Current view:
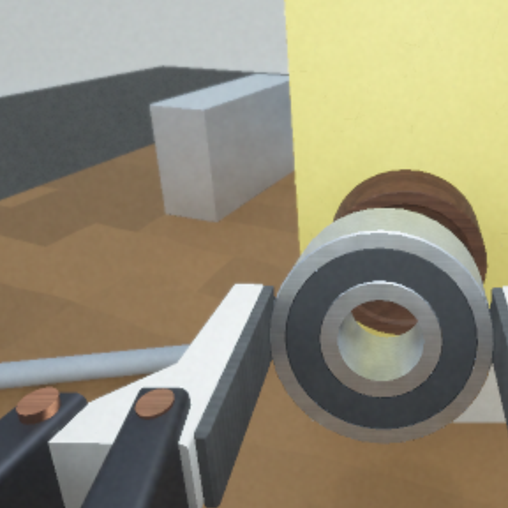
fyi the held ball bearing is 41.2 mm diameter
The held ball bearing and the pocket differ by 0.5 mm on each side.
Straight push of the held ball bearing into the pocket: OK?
Not yet. Tilt the held ball bearing's rear end 10 degrees away from the camera, pivoting on its leading end. Shift the held ball bearing 4.5 mm right and 22.7 mm away from the camera. Then guide it straight in.
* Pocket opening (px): (405, 267)
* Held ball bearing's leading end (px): (386, 302)
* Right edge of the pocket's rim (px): (470, 269)
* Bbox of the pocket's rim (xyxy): [340, 207, 470, 322]
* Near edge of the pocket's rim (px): (407, 207)
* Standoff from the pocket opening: 51.6 mm
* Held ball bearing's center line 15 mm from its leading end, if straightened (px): (383, 351)
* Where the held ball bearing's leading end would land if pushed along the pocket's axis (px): (392, 201)
